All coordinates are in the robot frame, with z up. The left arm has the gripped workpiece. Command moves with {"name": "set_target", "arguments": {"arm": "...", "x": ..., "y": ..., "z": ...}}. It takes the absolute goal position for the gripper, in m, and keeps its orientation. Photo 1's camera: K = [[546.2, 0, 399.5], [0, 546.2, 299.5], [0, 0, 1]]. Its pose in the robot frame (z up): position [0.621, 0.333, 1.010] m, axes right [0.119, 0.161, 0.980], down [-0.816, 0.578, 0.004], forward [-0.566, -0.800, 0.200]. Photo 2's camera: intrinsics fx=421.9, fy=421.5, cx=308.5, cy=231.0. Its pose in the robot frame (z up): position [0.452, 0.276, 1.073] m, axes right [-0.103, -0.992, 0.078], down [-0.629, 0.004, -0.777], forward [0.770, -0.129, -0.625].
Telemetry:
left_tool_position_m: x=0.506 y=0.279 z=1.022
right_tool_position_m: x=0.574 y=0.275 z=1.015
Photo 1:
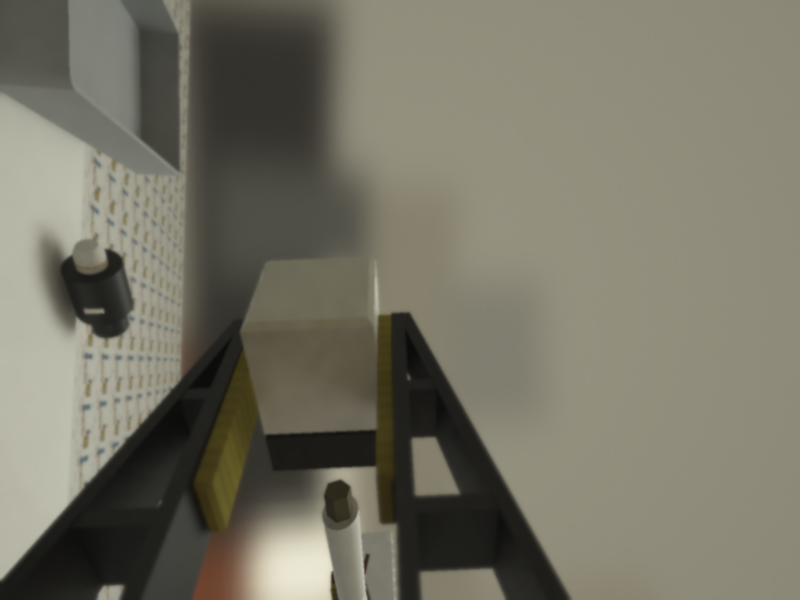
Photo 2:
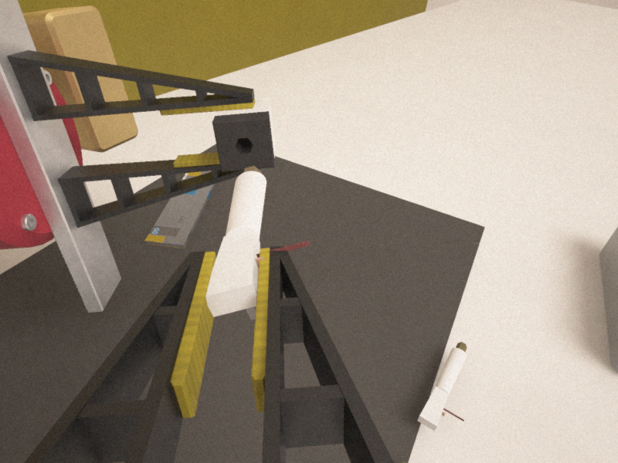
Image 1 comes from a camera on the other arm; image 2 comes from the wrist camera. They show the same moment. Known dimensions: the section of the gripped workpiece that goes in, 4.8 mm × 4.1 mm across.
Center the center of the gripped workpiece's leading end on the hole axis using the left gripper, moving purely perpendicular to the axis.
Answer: {"name": "set_target", "arguments": {"arm": "left", "x": 0.506, "y": 0.282, "z": 1.023}}
